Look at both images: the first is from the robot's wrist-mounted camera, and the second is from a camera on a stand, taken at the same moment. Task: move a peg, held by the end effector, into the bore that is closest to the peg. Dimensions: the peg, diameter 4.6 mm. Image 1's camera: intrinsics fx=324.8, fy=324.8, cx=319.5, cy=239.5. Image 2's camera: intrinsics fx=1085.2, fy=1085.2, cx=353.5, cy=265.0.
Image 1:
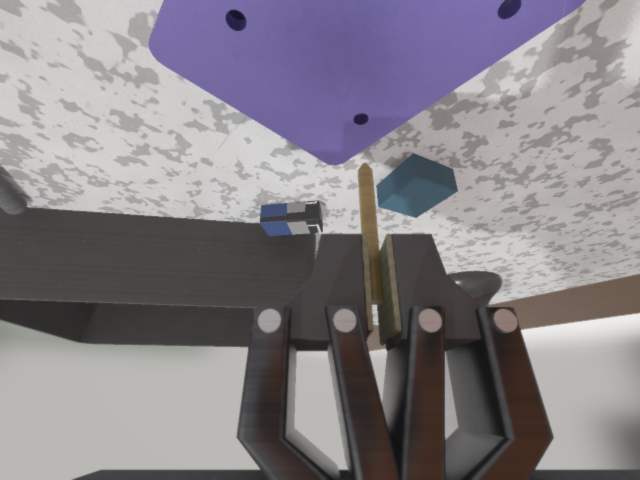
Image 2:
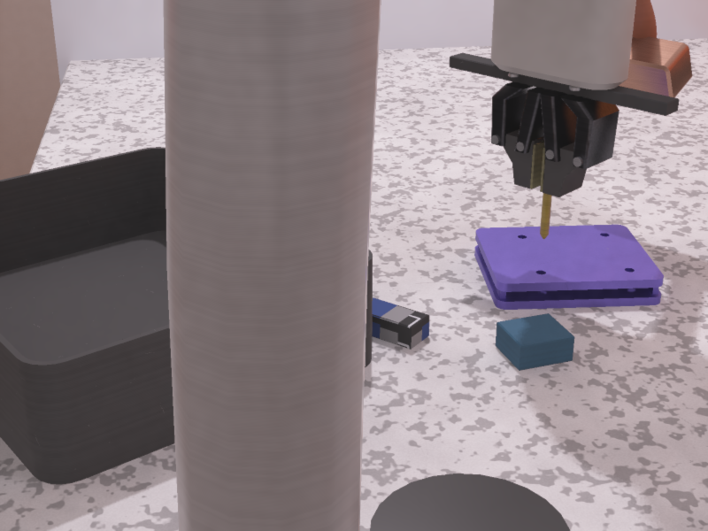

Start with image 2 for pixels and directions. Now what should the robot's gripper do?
It's lined up and straight, so slide it straight in.
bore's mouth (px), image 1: (361, 119)
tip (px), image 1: (364, 164)
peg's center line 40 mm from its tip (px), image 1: (374, 292)
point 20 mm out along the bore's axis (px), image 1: (364, 168)
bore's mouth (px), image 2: (540, 272)
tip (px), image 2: (543, 238)
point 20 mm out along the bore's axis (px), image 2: (543, 236)
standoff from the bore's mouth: 18.6 mm
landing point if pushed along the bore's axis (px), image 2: (541, 272)
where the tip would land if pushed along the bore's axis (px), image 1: (361, 118)
